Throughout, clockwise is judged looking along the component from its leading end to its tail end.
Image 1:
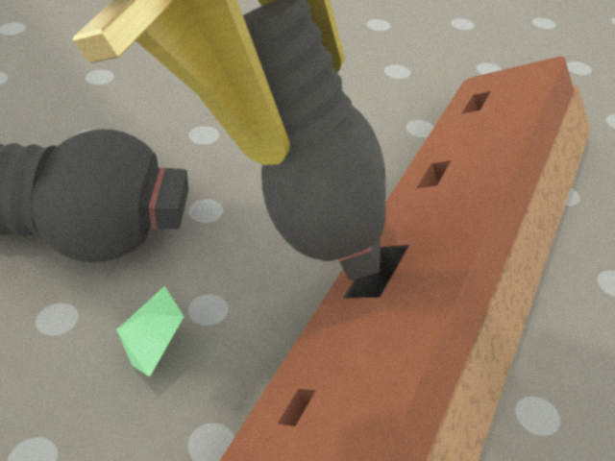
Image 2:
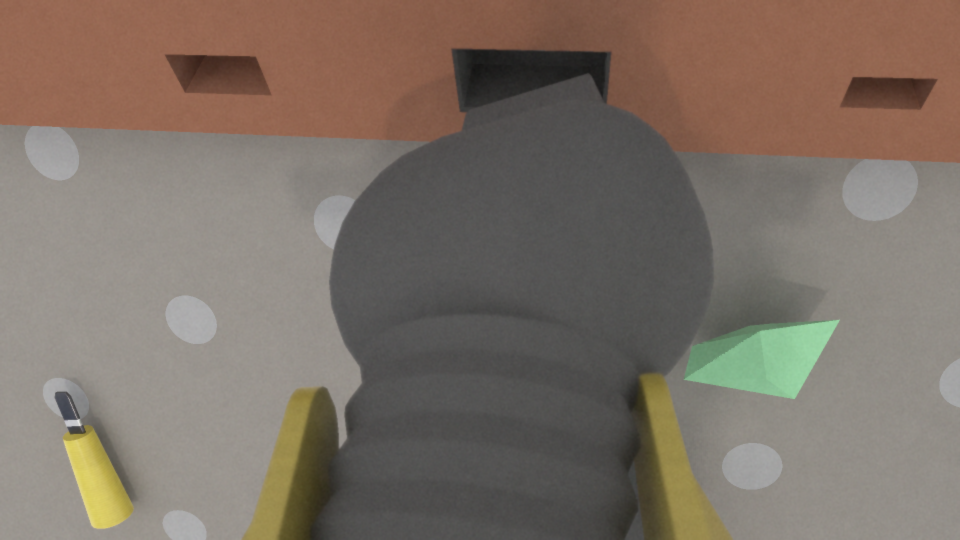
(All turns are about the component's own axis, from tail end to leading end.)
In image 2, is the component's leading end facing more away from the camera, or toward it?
Away

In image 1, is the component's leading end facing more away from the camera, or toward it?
Away

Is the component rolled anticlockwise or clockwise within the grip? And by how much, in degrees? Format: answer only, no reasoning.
Clockwise, 25 degrees

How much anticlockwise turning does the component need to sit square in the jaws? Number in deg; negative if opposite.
+25
